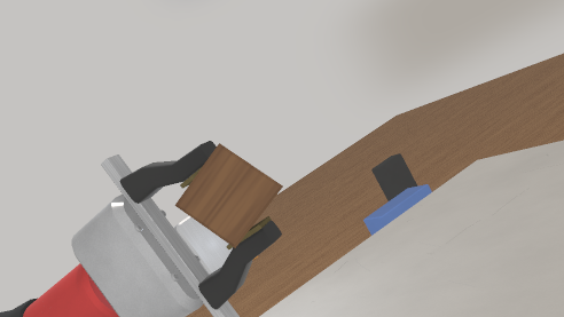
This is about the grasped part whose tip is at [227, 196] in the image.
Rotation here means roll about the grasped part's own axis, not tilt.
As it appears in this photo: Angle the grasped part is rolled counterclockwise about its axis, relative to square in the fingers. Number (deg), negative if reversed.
18
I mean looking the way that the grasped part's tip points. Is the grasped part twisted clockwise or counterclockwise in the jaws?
Clockwise
